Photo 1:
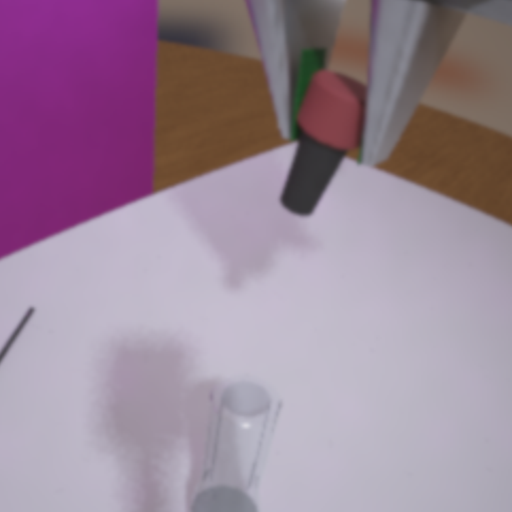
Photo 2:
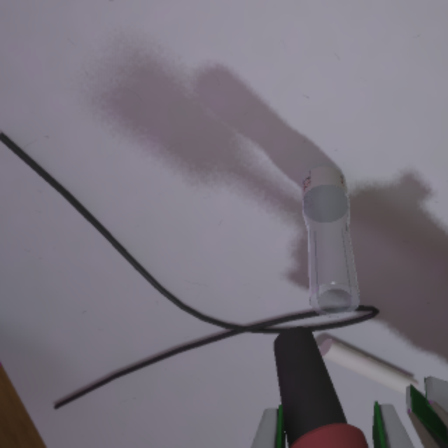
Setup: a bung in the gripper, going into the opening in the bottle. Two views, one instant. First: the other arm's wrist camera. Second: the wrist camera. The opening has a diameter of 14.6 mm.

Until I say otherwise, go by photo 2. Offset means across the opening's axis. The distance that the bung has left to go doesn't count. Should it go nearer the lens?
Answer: No

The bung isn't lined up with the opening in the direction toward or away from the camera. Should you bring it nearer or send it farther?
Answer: Farther

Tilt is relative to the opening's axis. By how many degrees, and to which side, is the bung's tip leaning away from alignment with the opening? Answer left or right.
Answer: 14 degrees, left

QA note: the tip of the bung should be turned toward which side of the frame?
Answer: Right
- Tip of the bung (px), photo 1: (296,204)
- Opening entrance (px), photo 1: (246,398)
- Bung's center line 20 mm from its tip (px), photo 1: (320,150)
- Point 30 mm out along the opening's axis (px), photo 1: (260,317)
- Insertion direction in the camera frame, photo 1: [-0.04, 0.79, 0.61]
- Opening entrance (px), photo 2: (334,301)
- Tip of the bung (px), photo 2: (293,340)
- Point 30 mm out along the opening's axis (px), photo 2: (341,373)
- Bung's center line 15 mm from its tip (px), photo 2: (308,396)
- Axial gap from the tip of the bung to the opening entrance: 44.2 mm
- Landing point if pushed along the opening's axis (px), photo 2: (294,230)
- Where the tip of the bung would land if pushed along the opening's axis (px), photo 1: (276,319)

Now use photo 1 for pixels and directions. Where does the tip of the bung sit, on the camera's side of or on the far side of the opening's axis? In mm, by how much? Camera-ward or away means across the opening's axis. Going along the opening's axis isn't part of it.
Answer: 41.0 mm to the far side

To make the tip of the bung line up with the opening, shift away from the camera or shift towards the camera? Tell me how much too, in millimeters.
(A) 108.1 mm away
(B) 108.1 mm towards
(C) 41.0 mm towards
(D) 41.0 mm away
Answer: C
